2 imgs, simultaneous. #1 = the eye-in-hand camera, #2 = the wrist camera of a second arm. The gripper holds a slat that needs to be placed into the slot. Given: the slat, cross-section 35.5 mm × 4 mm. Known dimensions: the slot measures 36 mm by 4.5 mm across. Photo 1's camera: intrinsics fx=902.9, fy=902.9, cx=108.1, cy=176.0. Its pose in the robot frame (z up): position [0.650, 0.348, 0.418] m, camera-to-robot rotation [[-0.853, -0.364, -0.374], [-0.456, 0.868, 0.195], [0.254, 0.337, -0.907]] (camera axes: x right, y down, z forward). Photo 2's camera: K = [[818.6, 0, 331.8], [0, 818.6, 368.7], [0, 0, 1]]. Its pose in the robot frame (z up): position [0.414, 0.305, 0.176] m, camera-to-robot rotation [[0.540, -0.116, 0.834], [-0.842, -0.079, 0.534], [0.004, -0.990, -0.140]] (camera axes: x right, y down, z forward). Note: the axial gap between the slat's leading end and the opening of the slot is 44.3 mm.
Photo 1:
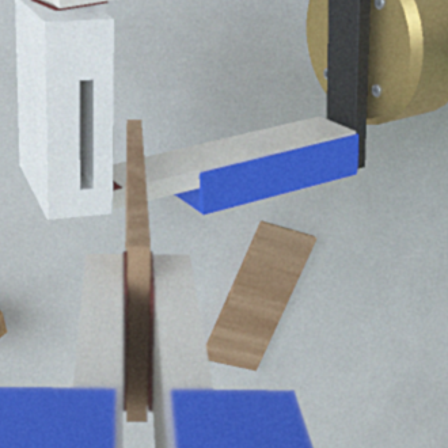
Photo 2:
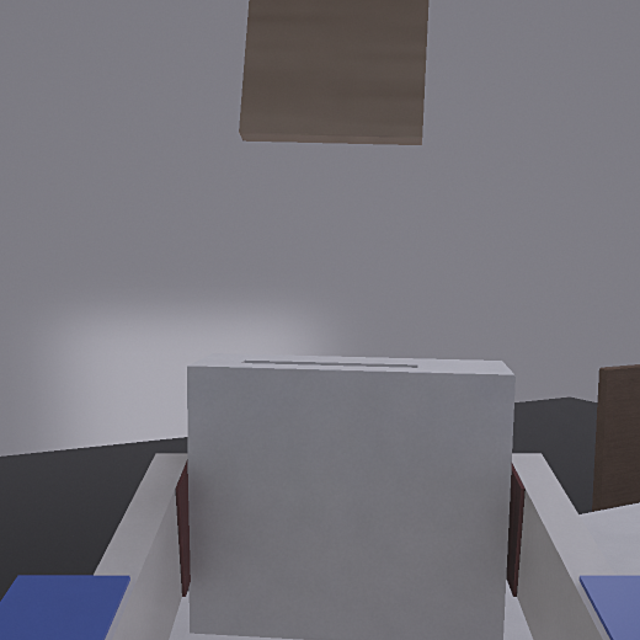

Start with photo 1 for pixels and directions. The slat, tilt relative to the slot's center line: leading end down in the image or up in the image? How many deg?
Down, 1.3°

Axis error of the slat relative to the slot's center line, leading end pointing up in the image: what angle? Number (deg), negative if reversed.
-1.3

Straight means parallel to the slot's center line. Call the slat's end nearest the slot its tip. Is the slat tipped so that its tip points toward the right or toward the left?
Its tip points toward the right.

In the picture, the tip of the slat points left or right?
right

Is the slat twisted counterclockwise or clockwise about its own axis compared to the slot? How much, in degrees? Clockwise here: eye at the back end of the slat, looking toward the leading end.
0.0°
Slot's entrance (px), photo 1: (86, 135)
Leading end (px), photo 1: (133, 182)
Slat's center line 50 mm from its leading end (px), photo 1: (135, 256)
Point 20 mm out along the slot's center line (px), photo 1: (102, 155)
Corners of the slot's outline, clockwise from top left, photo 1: (79, 80), (93, 79), (93, 188), (79, 189)
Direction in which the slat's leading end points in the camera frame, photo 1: [0.02, -0.32, 0.95]
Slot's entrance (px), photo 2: (329, 363)
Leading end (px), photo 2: (330, 139)
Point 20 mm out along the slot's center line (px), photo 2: (331, 265)
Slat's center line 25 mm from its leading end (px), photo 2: (338, 19)
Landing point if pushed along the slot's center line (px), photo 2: (327, 365)
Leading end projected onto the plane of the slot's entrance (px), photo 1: (94, 135)
